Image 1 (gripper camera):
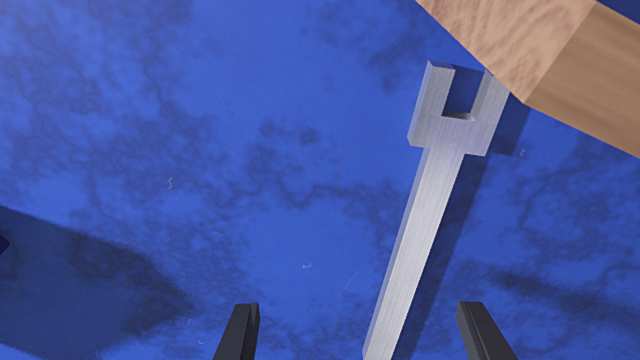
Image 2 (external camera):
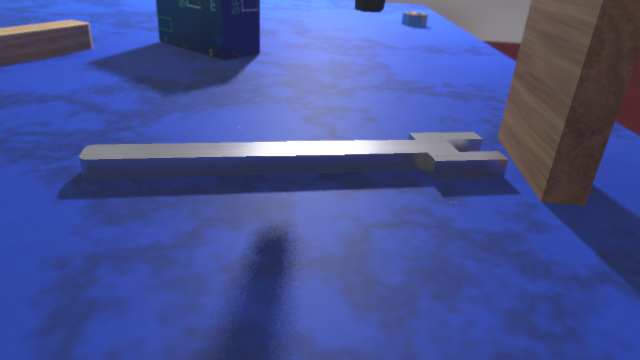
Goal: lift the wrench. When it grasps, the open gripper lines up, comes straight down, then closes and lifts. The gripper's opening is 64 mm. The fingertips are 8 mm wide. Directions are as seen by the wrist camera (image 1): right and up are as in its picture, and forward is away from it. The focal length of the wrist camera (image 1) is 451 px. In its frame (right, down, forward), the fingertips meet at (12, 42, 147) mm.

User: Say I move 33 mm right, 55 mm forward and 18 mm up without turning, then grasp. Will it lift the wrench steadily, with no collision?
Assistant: Yes.

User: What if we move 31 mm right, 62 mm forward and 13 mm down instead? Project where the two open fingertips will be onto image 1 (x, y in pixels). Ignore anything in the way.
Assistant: (344, 300) and (483, 299)

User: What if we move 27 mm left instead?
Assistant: (176, 310) and (372, 308)
